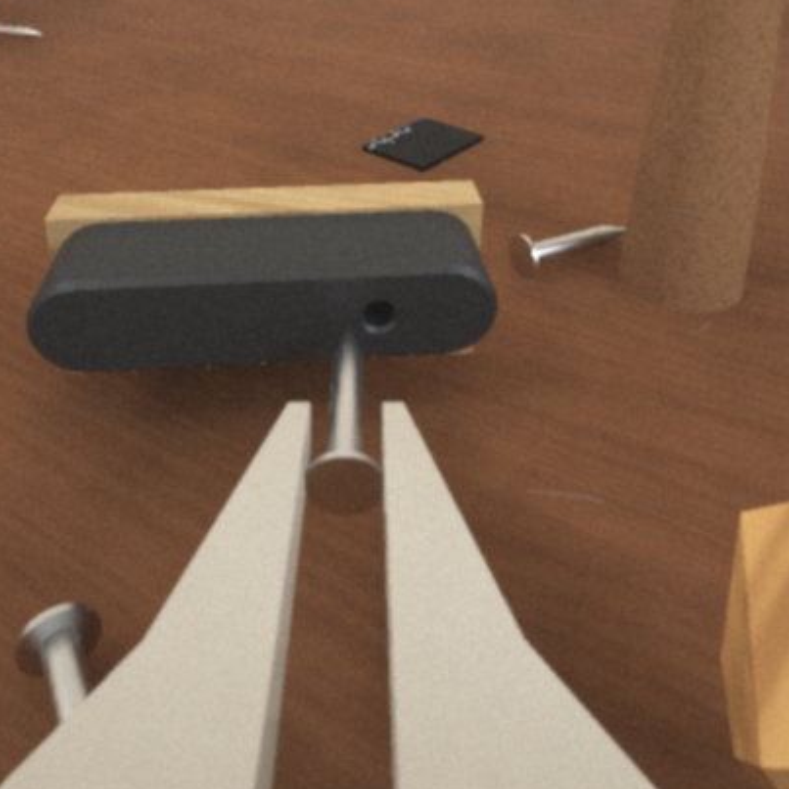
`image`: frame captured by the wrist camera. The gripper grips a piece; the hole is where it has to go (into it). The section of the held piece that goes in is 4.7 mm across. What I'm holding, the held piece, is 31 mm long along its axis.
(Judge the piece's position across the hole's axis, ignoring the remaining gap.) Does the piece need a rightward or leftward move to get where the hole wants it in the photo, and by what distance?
Rightward, 5 mm
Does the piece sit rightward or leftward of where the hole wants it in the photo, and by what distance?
Leftward, 5 mm
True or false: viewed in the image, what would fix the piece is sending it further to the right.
True
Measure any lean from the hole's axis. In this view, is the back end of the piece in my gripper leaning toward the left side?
Yes
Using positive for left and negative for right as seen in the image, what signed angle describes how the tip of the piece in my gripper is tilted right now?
-4.8°
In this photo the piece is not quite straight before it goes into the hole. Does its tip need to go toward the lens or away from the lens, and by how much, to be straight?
Away from the lens, 1.9°
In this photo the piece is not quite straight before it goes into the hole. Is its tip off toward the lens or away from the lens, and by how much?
Toward the lens, 1.9°
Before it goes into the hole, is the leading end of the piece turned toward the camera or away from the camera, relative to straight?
toward
